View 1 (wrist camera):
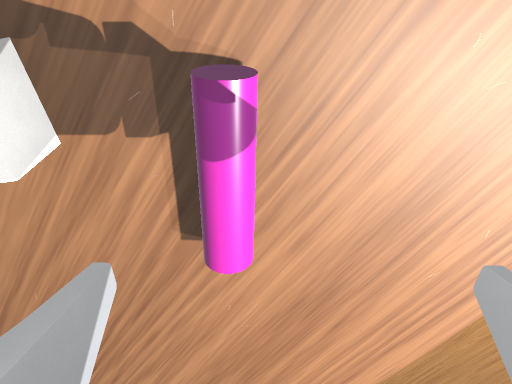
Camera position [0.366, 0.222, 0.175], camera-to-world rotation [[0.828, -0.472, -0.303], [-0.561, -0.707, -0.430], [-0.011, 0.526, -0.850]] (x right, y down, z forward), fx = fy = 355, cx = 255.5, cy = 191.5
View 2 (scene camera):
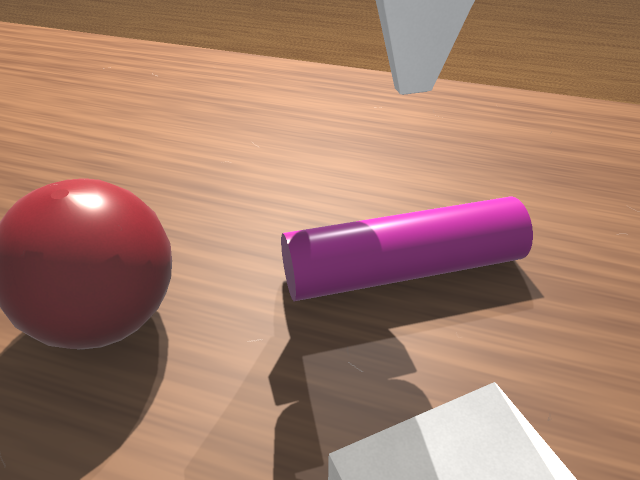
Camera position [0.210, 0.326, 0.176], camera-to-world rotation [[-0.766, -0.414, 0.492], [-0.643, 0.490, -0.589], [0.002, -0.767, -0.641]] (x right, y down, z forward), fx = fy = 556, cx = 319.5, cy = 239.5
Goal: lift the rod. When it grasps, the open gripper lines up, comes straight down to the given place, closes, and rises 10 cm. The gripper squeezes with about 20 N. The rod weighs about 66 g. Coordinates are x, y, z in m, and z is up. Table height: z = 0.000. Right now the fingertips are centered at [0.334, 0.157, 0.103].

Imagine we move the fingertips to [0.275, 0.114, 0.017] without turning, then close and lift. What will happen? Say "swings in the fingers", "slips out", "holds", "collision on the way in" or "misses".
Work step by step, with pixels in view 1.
Open fingertips: [147, 252] and [320, 253]
Their height above the table: 0.017 m
Way in: clear.
The fingers overlap it by 0.013 m from their tips.
Width at the pads: 0.028 m
Once gripped, the pads press on it about 5° from head-on.
Weight: about 66 g
Center of mass: [227, 178], 0.051 m horizontally from the middle of where it's gripped
The pads can hold that.
Answer: holds
